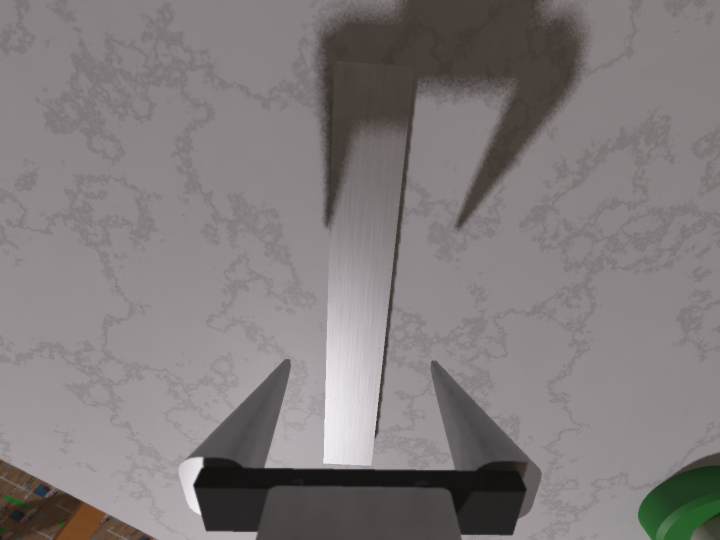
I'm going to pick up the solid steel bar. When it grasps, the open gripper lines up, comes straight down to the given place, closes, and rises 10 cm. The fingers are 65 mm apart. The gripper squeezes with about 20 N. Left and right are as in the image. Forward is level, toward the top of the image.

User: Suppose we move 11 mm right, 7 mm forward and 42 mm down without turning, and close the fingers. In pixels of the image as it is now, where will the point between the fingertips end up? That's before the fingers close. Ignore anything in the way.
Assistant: (380, 307)

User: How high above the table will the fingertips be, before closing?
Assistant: 5 mm

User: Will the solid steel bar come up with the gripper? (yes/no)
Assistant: yes

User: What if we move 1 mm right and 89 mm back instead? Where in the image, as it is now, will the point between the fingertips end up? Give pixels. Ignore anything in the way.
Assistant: (361, 490)

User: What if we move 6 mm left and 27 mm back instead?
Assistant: (348, 407)

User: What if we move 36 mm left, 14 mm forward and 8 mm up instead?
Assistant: (275, 348)

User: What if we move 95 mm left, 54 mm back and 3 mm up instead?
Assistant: (178, 451)

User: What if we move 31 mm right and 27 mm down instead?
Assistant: (418, 331)

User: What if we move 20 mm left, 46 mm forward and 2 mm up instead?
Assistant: (310, 272)

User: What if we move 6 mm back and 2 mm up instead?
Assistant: (360, 377)
